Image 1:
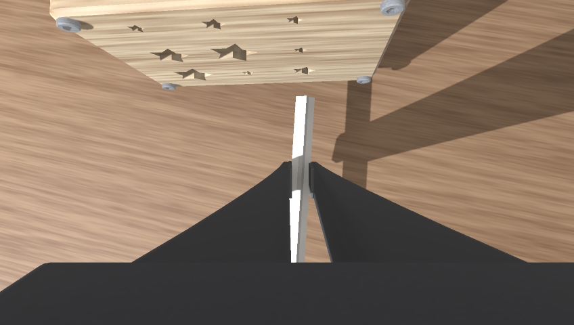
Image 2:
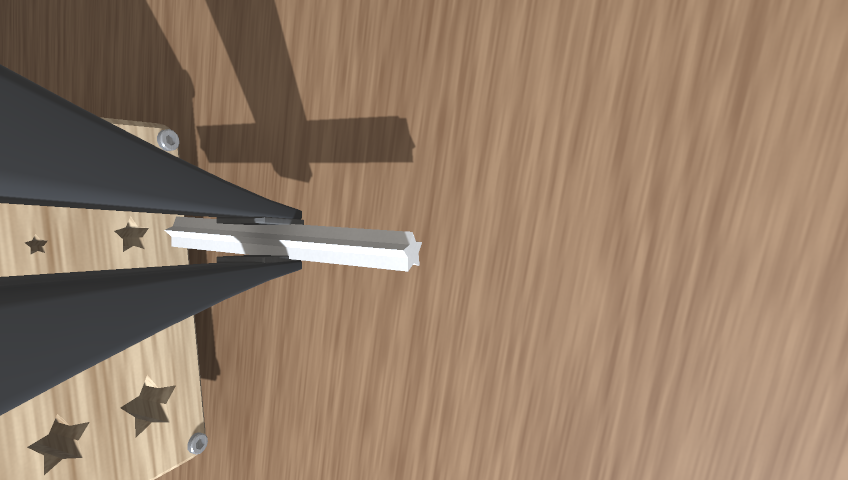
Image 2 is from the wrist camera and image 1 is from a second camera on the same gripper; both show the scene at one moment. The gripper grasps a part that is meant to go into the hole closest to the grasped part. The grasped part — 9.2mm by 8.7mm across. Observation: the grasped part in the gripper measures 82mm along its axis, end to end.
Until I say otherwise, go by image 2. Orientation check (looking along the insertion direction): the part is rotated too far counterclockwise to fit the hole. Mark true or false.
True
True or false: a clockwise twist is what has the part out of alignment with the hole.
False
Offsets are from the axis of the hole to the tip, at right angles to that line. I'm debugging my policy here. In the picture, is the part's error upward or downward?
Upward
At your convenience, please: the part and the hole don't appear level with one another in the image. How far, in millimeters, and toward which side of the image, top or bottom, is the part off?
Toward the top, 0.7 mm
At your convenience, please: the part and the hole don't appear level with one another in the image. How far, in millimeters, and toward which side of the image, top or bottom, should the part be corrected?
Toward the bottom, 0.7 mm
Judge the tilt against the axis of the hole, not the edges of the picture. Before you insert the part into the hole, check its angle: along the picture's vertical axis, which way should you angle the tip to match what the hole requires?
Down
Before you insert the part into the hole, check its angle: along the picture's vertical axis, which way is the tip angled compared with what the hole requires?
Up
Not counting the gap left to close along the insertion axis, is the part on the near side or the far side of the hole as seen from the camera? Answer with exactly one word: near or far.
far
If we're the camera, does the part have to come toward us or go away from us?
toward us
